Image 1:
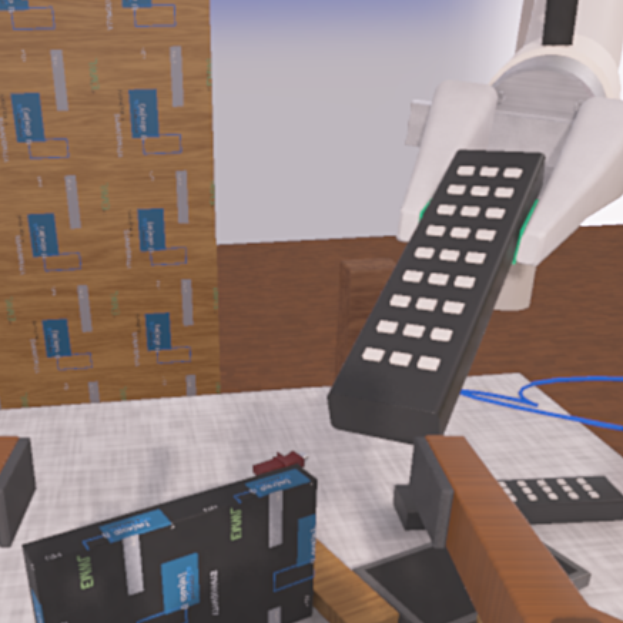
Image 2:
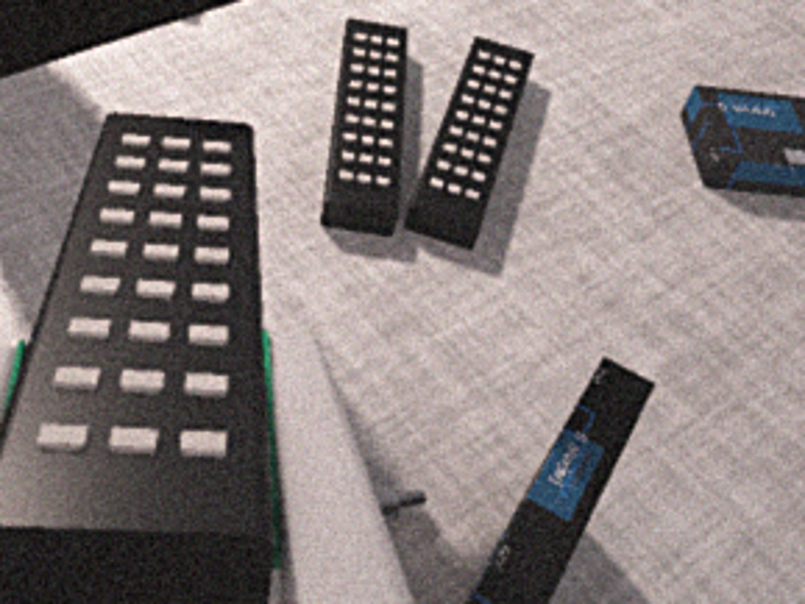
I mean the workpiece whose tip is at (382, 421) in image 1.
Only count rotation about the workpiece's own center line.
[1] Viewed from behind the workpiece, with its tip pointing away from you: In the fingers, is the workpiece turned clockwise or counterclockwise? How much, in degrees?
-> clockwise, 6.6 degrees

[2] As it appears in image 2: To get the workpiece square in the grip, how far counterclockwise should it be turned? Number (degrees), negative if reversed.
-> 6.6

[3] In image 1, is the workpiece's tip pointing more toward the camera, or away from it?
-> toward

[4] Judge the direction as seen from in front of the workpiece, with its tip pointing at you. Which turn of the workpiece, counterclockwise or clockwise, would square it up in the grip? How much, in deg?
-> clockwise, 6.6 degrees
